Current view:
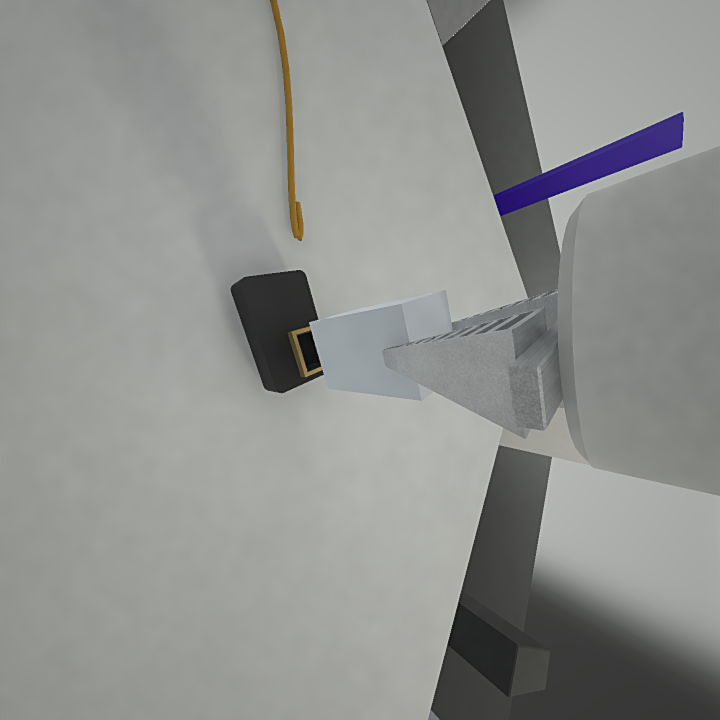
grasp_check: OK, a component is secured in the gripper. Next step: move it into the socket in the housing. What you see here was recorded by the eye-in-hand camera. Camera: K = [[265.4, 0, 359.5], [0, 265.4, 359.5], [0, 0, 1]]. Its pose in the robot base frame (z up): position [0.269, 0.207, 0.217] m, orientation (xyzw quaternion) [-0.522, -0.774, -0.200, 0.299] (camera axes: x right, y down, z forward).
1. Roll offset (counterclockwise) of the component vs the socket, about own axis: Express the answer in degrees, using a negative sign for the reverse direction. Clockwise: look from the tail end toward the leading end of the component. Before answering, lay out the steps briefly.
Across its leading end, its midline runs from x=320, y=332 to x=330, y=365
Matched to the socket, that would run from x=320, y=332 to x=330, y=365
So it's rolled about 0°
Answer: 0

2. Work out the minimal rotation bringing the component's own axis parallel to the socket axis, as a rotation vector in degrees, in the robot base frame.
[0, 0, 0]

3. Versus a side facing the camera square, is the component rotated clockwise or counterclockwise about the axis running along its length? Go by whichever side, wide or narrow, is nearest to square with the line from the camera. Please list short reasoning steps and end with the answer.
Across its leading end, its midline runs from x=320, y=332 to x=330, y=365
Square to the camera, that would run from x=324, y=331 to x=326, y=365
So it's rolled about 14° counterclockwise
Answer: Counterclockwise

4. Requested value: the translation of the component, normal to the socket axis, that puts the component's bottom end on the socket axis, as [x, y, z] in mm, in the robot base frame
[1.2, -1.6, 0.0]

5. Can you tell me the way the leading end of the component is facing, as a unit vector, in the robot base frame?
[0.00, 0.00, -1.00]
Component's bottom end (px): x=325, y=348
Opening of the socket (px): x=312, y=350
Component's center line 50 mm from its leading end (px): x=374, y=345
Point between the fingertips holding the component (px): x=411, y=345
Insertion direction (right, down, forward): [-0.67, 0.00, 0.74]
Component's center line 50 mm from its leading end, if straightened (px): x=373, y=346
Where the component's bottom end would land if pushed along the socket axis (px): x=314, y=349
